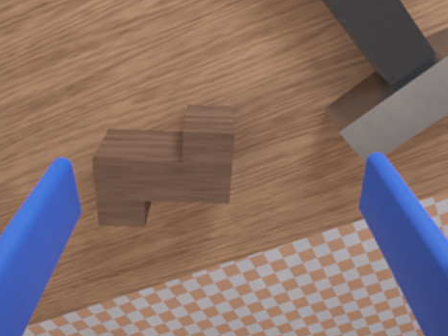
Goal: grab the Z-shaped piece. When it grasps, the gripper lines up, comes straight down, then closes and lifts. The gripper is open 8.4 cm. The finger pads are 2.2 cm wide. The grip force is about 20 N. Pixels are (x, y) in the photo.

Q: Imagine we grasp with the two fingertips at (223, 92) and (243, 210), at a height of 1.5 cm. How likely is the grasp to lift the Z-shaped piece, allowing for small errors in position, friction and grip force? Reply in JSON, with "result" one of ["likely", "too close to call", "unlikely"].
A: {"result": "too close to call"}
